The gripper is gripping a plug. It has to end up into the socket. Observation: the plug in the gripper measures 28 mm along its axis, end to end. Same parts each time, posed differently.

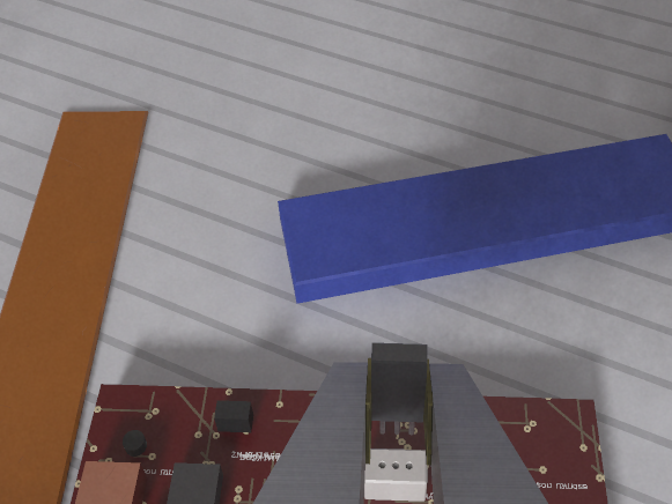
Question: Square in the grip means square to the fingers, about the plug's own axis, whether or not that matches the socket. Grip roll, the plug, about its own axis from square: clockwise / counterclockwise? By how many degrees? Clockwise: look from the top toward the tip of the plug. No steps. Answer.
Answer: Clockwise, 1 deg
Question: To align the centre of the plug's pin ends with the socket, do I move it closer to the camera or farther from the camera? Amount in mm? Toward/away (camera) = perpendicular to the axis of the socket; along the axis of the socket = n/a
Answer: 0 mm
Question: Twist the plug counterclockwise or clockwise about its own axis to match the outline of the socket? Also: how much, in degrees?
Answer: 0 deg
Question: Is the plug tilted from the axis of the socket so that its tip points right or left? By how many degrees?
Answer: 0 deg
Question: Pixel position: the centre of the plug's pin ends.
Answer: (396, 431)
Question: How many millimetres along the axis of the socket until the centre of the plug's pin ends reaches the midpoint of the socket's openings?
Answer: 14 mm

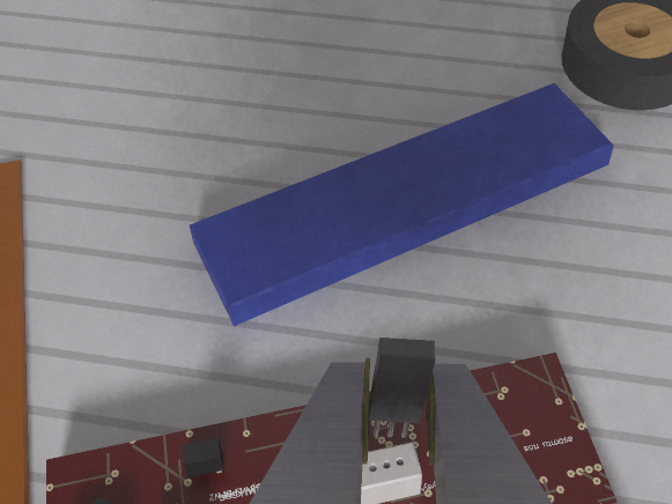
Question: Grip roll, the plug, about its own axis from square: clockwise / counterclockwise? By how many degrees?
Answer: 0 deg
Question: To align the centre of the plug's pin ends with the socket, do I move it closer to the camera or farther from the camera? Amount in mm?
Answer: Closer, 2 mm
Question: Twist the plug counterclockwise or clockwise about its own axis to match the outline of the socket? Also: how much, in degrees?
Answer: Counterclockwise, 14 deg
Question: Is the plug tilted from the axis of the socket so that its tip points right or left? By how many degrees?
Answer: Left, 5 deg
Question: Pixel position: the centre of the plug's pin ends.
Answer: (389, 434)
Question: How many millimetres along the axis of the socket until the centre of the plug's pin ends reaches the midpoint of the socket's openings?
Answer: 8 mm

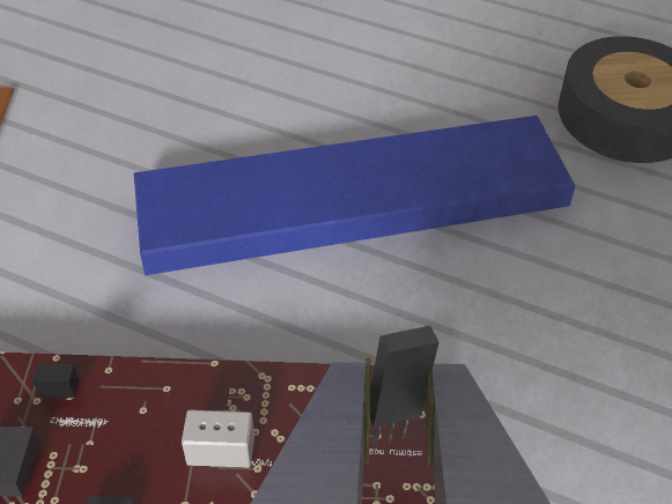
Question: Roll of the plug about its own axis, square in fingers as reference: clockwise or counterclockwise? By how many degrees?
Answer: Counterclockwise, 21 deg
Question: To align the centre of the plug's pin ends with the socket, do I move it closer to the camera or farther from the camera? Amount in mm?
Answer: Farther, 6 mm
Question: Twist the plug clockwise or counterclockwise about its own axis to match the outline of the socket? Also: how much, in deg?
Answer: Clockwise, 20 deg
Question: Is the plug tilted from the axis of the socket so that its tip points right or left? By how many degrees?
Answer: Left, 5 deg
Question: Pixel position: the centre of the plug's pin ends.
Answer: (388, 440)
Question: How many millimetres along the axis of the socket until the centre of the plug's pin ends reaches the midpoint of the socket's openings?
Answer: 3 mm

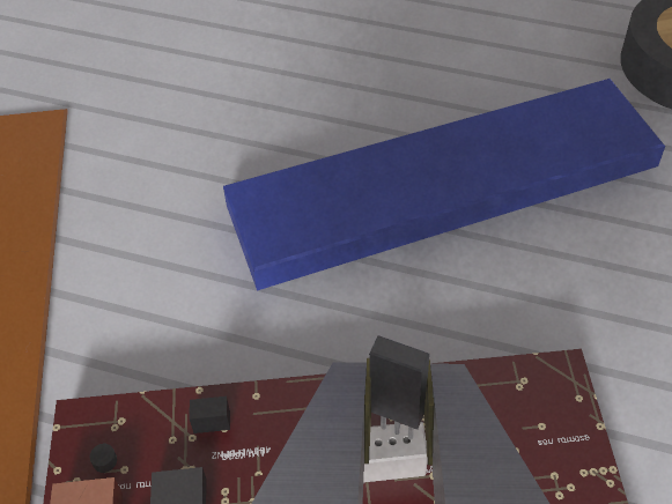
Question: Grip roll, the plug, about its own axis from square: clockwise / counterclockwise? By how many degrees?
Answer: Clockwise, 21 deg
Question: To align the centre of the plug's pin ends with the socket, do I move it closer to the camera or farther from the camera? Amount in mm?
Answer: Closer, 1 mm
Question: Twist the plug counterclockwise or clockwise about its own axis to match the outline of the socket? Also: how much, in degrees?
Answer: Counterclockwise, 29 deg
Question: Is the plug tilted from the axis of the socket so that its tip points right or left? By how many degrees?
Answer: Right, 1 deg
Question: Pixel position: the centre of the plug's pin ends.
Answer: (397, 431)
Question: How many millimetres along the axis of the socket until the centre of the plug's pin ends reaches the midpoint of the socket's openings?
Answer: 1 mm

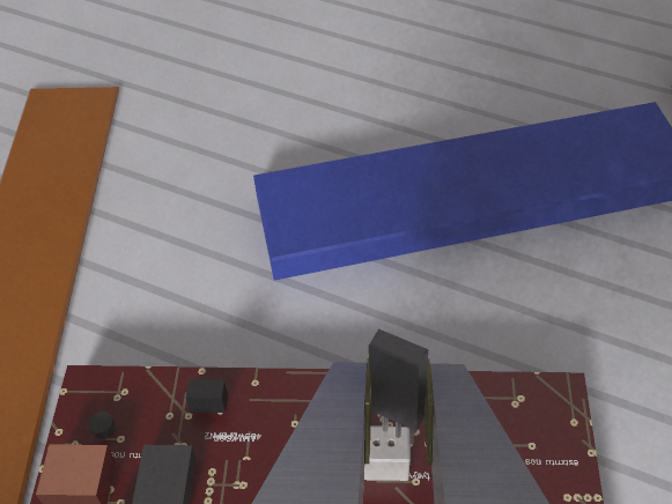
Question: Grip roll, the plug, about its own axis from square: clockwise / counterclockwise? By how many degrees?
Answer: Clockwise, 26 deg
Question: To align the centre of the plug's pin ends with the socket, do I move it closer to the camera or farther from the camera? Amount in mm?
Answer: 0 mm
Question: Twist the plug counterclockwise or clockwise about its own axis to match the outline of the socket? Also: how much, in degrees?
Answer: Counterclockwise, 26 deg
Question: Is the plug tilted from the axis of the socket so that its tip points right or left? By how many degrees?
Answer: Right, 1 deg
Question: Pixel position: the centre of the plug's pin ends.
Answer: (398, 435)
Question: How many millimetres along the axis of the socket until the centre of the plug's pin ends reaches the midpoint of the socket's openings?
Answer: 3 mm

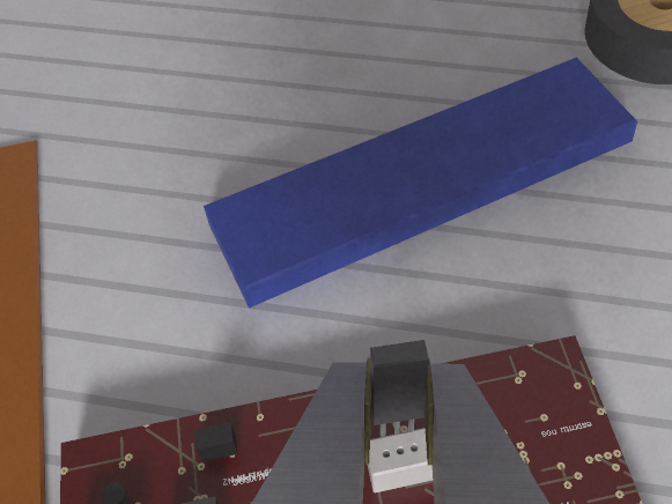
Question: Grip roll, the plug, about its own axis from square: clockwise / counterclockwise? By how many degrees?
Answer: Counterclockwise, 10 deg
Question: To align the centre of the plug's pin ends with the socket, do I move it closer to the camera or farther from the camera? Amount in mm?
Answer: Closer, 2 mm
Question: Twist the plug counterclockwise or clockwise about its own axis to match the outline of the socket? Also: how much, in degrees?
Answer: Counterclockwise, 2 deg
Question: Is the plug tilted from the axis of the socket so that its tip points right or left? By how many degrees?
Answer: Left, 2 deg
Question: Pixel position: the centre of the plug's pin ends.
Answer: (396, 431)
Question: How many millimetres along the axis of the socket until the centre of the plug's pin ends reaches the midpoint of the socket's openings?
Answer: 4 mm

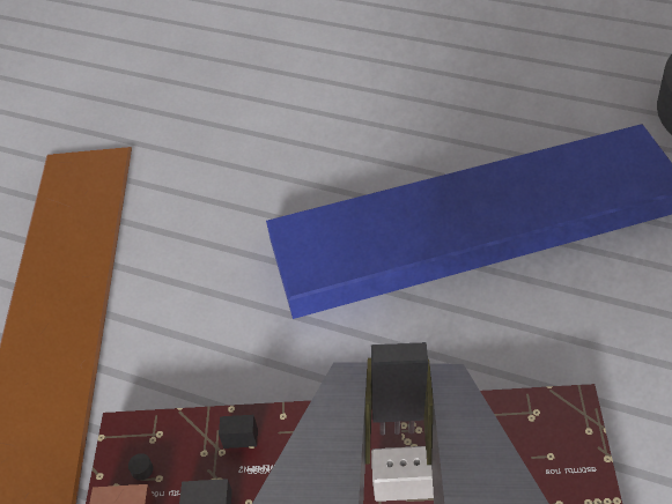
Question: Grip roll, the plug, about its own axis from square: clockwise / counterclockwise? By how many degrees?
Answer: Counterclockwise, 4 deg
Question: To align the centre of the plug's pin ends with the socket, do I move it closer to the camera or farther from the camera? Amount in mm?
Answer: Farther, 1 mm
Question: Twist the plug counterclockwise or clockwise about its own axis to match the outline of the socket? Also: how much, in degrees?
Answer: Clockwise, 1 deg
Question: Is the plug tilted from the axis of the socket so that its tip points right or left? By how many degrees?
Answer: Left, 3 deg
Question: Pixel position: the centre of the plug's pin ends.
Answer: (397, 431)
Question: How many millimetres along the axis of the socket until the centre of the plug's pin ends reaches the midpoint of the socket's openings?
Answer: 14 mm

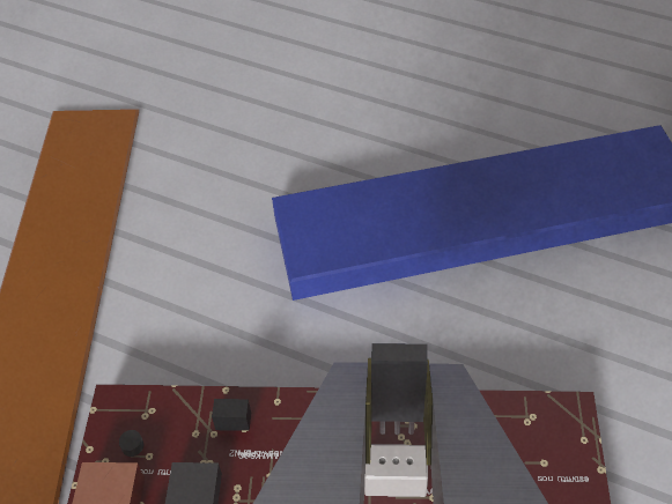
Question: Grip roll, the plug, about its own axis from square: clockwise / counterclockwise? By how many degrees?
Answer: 0 deg
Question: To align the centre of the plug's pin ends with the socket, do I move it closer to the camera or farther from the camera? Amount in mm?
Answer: 0 mm
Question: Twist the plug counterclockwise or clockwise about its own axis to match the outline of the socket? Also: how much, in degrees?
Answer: 0 deg
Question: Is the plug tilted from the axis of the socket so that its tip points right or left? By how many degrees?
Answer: 0 deg
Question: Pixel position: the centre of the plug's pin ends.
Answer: (397, 431)
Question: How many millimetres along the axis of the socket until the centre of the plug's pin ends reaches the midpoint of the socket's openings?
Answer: 12 mm
